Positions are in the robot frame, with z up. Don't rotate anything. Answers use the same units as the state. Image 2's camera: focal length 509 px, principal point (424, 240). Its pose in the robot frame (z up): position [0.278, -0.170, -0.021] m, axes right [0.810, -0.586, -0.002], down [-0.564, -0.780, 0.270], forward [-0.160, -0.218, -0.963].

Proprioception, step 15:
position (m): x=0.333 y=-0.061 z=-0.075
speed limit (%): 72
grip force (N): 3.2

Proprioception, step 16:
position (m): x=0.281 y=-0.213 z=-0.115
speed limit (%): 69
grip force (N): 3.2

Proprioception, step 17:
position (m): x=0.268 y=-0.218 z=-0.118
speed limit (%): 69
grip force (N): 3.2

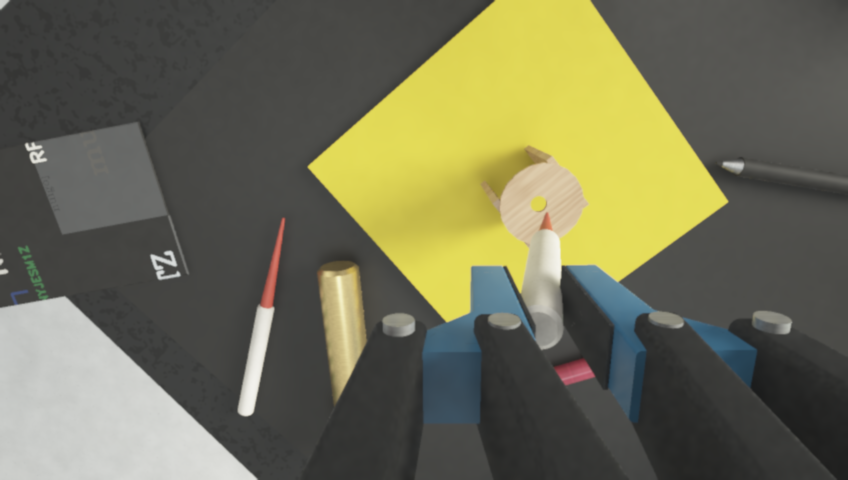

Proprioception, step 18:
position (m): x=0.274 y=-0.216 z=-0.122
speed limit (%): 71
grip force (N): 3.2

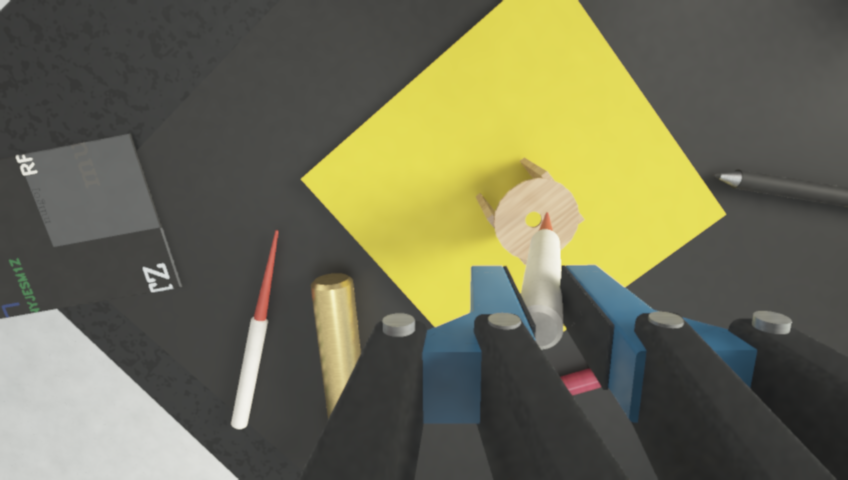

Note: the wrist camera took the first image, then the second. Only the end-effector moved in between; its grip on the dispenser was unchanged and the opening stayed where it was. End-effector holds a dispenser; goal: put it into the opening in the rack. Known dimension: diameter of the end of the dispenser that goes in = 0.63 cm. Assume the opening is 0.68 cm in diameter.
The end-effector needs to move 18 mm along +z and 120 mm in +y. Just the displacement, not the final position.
x=0.000 y=0.120 z=0.018

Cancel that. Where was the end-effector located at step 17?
x=0.268 y=-0.218 z=-0.118

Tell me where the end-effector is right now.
x=0.274 y=-0.216 z=-0.122
